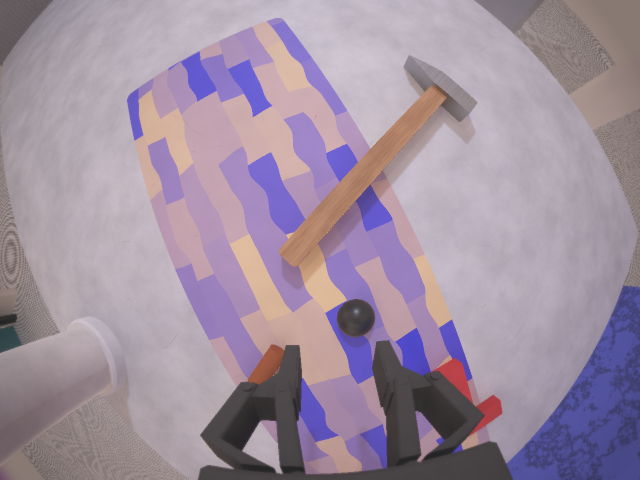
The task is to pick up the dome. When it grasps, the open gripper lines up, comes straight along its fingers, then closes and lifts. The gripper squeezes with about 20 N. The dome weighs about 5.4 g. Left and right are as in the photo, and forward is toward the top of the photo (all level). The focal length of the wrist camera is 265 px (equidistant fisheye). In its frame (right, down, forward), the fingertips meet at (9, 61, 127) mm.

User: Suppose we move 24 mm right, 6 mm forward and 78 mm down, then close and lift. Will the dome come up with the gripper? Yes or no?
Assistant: Yes

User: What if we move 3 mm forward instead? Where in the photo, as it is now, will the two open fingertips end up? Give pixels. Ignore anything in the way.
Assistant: (300, 354) and (374, 350)

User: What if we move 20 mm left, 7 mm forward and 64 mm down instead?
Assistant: (278, 316) and (329, 316)

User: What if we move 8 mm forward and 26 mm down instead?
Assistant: (302, 331) and (365, 328)
